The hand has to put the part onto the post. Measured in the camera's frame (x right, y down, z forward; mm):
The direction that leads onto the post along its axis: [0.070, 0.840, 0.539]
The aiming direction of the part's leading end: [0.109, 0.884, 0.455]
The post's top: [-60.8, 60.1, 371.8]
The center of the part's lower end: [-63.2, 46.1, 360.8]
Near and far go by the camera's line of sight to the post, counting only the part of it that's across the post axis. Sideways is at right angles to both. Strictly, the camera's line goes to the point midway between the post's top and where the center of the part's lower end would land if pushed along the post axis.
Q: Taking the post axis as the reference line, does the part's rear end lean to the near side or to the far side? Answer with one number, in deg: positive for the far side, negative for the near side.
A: 5.8

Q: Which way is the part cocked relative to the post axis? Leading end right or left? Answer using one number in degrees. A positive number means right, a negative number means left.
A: 0.6

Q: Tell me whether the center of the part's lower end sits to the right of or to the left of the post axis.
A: left

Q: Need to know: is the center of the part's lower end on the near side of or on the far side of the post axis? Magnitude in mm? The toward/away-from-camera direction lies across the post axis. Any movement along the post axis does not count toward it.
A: 1.3 mm to the near side
